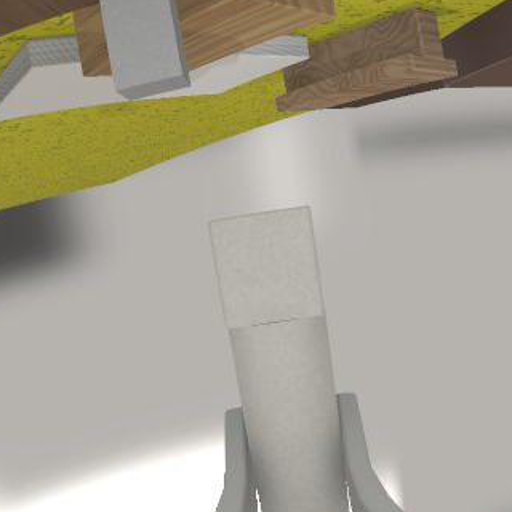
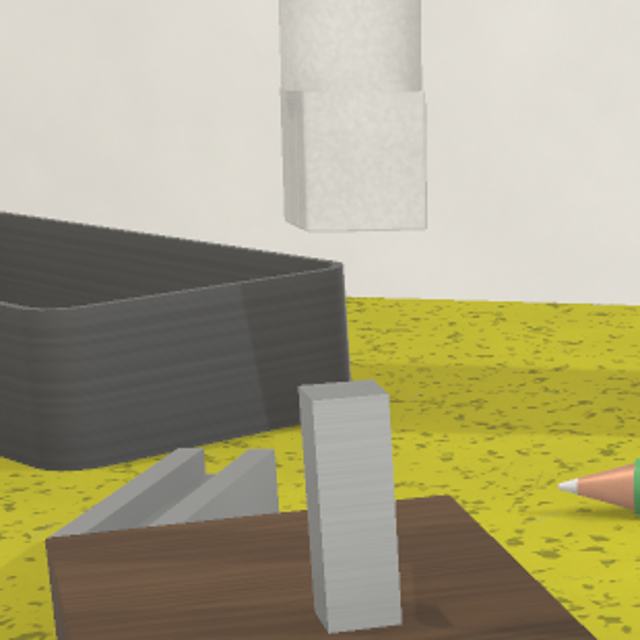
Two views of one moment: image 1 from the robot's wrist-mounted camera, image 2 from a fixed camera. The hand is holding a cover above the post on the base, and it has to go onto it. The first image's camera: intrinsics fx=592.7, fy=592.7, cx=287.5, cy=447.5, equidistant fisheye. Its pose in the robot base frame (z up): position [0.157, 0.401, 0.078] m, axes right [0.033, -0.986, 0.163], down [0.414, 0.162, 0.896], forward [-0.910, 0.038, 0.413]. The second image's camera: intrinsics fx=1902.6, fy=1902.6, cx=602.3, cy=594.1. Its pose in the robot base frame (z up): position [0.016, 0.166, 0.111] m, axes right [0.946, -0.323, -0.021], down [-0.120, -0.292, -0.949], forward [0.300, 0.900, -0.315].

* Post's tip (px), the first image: (154, 88)
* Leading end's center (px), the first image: (260, 213)
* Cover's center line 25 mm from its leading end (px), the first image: (283, 365)
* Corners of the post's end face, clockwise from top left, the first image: (115, 91), (182, 74), (191, 86), (130, 100)
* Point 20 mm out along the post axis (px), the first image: (177, 208)
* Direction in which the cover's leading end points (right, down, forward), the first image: [-0.14, -0.92, -0.38]
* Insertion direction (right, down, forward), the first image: [-0.16, -0.90, -0.41]
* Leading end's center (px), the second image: (354, 225)
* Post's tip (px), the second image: (343, 389)
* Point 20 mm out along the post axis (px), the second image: (333, 239)
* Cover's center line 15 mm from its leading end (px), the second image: (351, 101)
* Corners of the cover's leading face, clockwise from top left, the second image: (282, 221), (398, 218), (429, 230), (307, 233)
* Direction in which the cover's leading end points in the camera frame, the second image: [-0.01, 0.96, 0.28]
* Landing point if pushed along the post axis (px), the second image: (366, 408)
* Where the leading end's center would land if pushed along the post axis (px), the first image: (234, 71)

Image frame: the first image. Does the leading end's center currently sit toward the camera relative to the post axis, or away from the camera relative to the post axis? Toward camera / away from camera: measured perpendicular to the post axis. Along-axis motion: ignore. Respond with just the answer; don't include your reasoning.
Toward

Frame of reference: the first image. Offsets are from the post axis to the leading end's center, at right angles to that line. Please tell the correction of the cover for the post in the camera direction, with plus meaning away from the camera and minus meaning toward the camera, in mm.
+2 mm

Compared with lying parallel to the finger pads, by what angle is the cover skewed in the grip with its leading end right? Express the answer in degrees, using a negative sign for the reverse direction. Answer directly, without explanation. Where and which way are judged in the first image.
0

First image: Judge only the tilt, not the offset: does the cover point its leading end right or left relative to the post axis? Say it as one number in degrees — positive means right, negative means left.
1

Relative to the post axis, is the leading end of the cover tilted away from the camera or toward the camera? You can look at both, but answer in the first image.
Away

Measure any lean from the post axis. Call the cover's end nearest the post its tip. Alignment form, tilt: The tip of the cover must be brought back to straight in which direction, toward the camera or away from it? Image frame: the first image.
The tip must be brought back 2° toward the camera.

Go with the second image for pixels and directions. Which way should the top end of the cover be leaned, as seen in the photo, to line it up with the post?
Left

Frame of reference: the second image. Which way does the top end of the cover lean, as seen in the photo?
Right
